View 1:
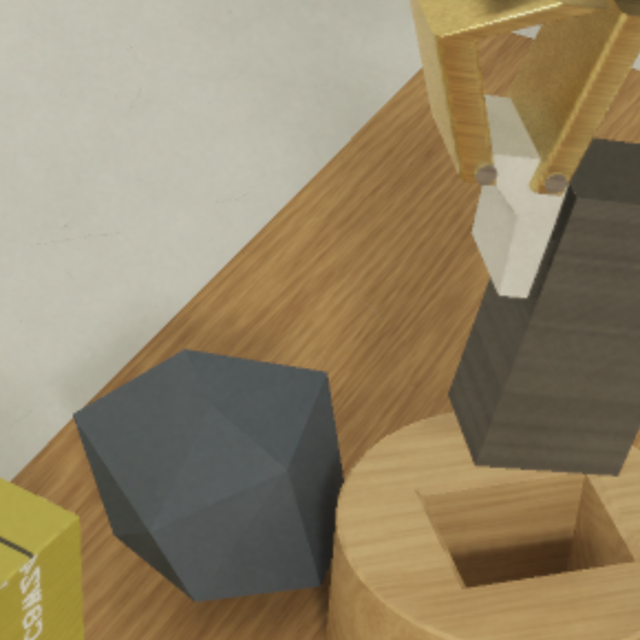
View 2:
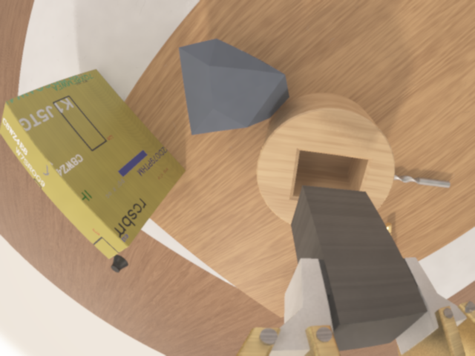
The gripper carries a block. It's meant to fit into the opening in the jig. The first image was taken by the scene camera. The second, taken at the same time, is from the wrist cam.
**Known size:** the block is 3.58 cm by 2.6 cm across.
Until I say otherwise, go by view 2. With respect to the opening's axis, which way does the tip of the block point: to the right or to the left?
Left
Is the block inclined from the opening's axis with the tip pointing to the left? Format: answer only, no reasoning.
Yes
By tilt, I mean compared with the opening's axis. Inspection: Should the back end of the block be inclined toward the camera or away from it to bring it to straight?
The back end should be inclined 4° toward the camera.
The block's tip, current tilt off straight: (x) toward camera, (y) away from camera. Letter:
x
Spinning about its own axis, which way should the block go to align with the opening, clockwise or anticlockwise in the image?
It should go anticlockwise.
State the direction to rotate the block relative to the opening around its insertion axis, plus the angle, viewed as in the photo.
counterclockwise, 5°
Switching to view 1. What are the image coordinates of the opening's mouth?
(528, 522)
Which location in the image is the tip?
(532, 435)
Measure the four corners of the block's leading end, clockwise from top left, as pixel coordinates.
(447, 395), (586, 406), (618, 477), (474, 466)
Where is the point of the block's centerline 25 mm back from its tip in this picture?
(566, 350)
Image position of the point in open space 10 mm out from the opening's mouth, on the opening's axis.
(534, 491)
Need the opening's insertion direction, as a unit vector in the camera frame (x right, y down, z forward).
[-0.06, 0.73, 0.68]
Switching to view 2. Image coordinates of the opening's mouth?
(330, 180)
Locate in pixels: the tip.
(328, 208)
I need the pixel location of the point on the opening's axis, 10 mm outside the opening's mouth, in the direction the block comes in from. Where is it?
(331, 189)
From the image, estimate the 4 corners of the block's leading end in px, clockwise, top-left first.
(302, 184), (365, 191), (349, 227), (290, 224)
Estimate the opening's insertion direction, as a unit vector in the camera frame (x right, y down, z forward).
[0.22, -0.51, 0.83]
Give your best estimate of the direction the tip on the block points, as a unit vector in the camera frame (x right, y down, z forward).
[0.03, -0.54, 0.84]
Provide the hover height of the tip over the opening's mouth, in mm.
29
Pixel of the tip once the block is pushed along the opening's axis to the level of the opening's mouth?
(324, 180)
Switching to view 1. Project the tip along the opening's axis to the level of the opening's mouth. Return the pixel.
(517, 525)
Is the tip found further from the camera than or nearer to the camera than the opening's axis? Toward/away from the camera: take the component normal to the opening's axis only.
Nearer
